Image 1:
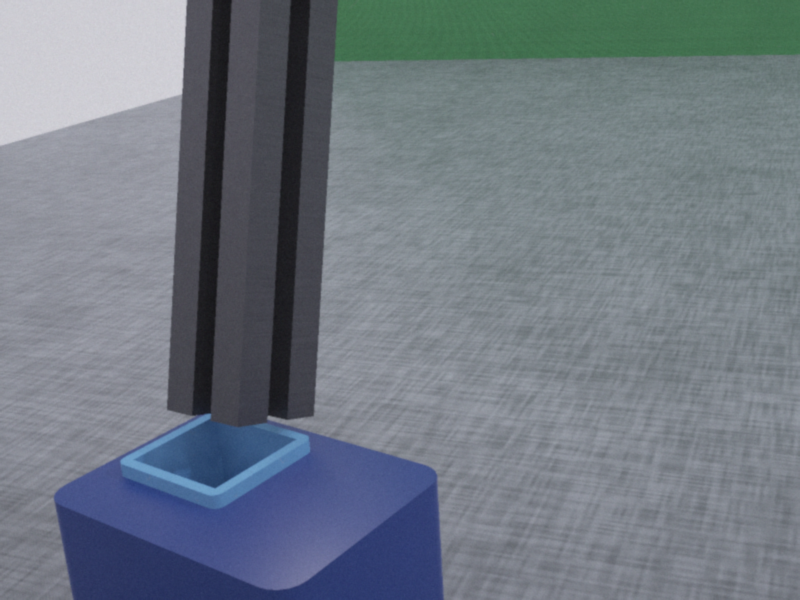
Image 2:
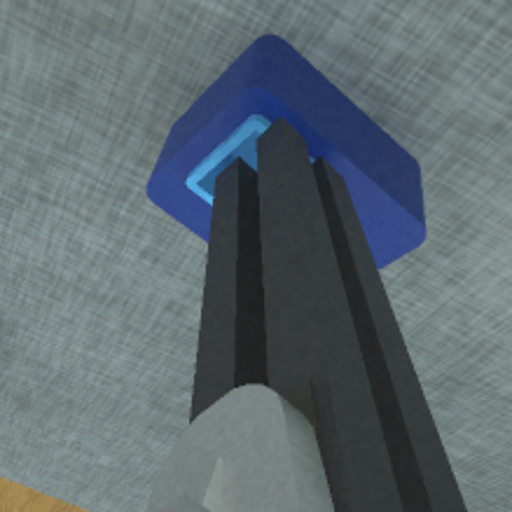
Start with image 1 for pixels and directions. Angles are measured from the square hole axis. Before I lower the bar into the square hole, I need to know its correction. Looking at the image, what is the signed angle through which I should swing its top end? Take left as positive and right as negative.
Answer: 10°

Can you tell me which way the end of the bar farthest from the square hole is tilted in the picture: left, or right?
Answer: Right

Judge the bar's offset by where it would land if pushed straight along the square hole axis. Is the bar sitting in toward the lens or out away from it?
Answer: out

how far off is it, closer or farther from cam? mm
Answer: farther, 5.5 mm

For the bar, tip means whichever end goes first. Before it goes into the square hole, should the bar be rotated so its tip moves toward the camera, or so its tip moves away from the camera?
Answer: It should be rotated so its tip moves away from the camera.

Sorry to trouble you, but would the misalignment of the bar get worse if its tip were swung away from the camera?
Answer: No

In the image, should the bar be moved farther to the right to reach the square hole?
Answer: No
